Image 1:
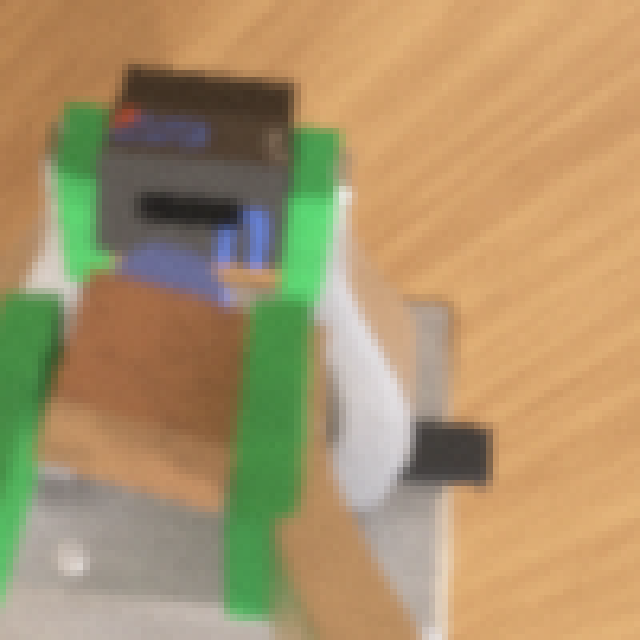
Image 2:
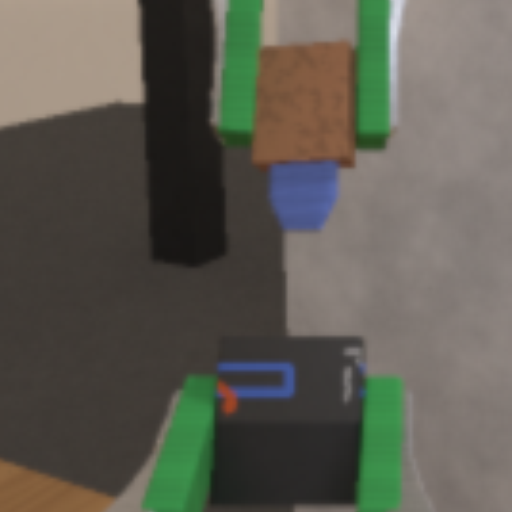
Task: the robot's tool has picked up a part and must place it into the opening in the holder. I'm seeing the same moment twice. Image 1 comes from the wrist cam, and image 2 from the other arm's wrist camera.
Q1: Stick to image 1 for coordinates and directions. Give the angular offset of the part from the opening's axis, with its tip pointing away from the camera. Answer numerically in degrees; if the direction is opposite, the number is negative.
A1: -1

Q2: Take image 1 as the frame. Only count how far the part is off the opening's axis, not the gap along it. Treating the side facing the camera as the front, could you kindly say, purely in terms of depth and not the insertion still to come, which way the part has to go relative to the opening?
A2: Toward the back

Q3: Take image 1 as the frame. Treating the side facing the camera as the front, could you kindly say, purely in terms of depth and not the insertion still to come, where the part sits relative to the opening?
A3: In front of it

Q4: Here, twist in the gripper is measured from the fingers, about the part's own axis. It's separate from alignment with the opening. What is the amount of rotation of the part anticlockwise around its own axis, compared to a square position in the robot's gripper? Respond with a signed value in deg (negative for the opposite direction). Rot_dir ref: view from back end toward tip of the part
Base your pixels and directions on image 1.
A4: -16
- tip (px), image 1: (176, 256)
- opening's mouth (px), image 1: (190, 211)
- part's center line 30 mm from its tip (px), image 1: (139, 435)
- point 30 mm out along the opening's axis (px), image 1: (161, 357)
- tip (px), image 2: (302, 230)
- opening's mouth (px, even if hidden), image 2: (295, 342)
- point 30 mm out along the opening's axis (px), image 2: (302, 161)
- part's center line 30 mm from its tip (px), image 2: (307, 65)
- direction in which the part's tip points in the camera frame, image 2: [0.01, 0.93, -0.36]
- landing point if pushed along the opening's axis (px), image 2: (298, 346)
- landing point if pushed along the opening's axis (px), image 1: (193, 170)
